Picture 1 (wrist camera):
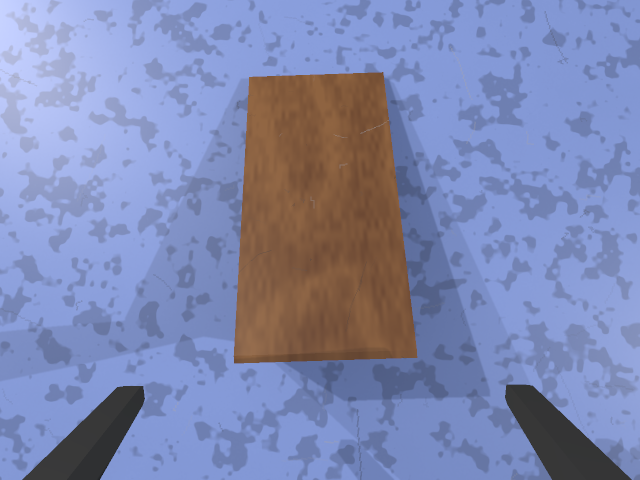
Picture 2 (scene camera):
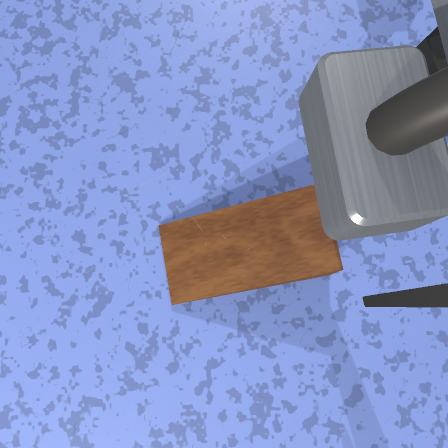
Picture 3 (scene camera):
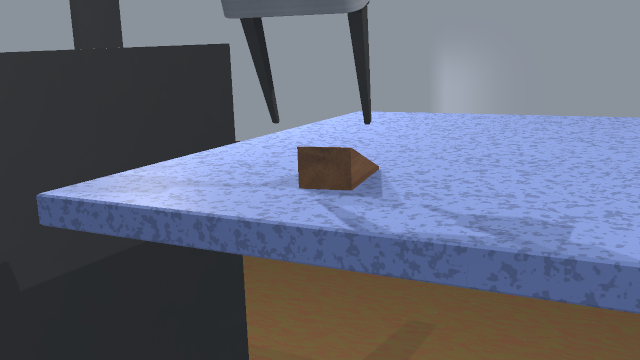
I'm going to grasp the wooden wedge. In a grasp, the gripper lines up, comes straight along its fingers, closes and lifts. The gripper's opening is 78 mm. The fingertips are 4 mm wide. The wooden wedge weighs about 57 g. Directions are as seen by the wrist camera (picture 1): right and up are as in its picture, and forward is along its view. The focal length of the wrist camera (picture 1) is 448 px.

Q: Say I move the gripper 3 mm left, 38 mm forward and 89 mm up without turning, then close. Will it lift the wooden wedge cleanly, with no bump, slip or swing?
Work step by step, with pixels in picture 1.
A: Open fingertips: (182, 53) and (442, 50)
Their height above the table: 30 mm
Way in: clear.
Between the pads: nothing. They close 33 mm to the side of it.
Answer: No
